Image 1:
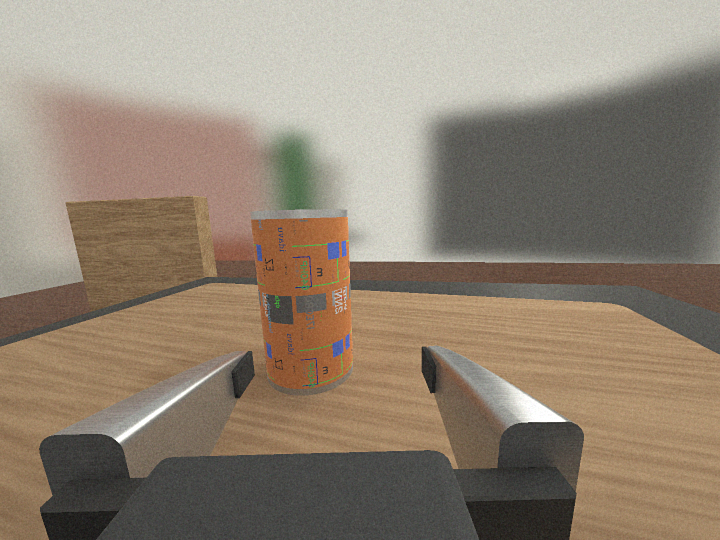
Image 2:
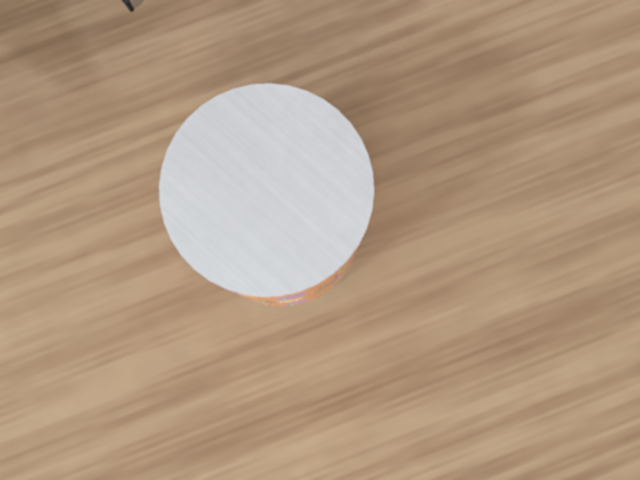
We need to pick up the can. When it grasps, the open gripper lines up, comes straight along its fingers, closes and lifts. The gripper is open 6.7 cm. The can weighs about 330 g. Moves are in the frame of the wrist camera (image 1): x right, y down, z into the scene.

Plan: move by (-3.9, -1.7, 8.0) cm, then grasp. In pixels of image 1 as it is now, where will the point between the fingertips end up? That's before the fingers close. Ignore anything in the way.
(291, 297)

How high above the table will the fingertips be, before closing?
6.3 cm

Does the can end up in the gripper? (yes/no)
no

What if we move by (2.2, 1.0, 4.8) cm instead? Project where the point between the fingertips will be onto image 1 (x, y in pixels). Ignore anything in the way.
(382, 350)

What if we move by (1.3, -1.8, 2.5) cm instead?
(368, 307)

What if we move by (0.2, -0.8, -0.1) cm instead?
(341, 340)

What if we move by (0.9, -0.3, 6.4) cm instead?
(359, 322)
